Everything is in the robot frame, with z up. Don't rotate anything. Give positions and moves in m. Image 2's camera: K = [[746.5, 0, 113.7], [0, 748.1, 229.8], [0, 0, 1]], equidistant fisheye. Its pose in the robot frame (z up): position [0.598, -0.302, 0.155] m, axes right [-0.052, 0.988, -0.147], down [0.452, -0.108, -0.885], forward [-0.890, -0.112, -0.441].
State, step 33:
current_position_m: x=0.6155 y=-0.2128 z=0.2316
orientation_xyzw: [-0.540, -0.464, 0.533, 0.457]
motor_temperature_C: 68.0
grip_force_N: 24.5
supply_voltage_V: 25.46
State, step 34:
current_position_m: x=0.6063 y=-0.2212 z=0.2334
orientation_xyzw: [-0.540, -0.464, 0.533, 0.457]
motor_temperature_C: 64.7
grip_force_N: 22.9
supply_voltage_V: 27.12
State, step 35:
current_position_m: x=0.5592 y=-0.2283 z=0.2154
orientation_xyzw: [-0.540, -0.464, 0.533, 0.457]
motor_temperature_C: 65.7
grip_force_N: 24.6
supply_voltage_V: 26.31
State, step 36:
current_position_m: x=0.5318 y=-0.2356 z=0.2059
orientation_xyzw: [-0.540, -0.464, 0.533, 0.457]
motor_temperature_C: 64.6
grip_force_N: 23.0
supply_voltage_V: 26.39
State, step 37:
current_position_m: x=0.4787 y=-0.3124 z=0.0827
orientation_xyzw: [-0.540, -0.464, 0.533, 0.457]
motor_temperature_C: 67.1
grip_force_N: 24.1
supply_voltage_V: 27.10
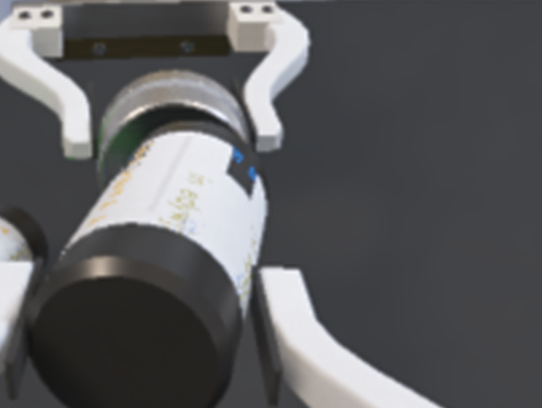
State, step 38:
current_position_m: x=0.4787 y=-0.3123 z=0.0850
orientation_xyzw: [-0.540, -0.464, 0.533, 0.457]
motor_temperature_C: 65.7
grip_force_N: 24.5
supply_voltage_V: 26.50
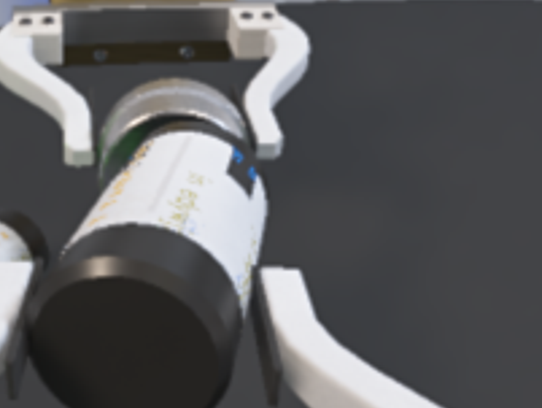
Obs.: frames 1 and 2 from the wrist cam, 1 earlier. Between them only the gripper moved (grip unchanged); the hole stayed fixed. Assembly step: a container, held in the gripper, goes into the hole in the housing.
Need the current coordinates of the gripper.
x=0.4787 y=-0.3123 z=0.0850
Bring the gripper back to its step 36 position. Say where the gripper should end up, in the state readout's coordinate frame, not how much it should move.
x=0.5318 y=-0.2356 z=0.2059
